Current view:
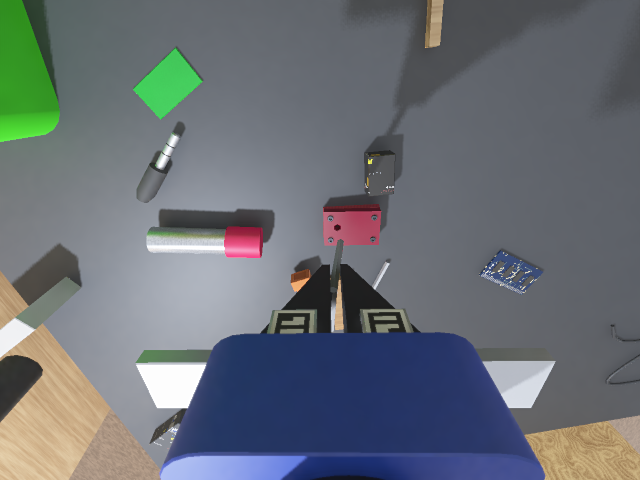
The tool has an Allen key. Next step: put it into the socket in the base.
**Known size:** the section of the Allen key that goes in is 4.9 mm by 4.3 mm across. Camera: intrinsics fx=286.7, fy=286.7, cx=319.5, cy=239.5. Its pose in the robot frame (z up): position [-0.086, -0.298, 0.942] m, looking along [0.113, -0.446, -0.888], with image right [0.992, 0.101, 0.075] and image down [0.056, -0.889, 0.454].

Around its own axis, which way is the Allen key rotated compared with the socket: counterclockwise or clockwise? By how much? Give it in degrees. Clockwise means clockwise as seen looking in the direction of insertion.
Can't tell exactly from this view: somewhere between 42° clockwise and 1° counterclockwise. I'd look again from closer, or from another side.
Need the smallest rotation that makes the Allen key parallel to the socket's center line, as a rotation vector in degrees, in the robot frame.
[3, 7, 0]
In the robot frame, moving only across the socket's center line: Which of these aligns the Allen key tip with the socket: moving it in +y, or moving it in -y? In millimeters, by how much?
-y, 12 mm
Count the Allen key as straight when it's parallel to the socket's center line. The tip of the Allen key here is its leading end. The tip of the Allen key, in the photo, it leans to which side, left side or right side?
right
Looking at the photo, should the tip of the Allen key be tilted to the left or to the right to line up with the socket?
To the left.
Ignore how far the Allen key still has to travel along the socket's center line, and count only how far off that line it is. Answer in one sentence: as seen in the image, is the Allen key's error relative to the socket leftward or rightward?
Its error is rightward.
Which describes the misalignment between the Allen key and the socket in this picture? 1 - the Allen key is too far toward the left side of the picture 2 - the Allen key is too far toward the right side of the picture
2
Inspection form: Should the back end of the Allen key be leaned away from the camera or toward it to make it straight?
The back end should be leaned 4° away from the camera.
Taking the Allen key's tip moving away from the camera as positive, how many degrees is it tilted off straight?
4°
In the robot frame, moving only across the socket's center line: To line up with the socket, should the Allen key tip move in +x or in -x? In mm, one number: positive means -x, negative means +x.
-1
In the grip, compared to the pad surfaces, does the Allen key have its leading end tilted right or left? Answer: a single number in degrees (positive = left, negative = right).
-6
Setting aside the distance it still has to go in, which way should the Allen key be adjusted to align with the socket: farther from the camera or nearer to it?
Farther
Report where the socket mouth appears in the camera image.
(337, 227)
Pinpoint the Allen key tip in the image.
(340, 242)
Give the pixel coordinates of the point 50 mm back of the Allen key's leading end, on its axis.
(334, 282)
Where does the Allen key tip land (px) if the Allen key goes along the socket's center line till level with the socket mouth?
(337, 214)
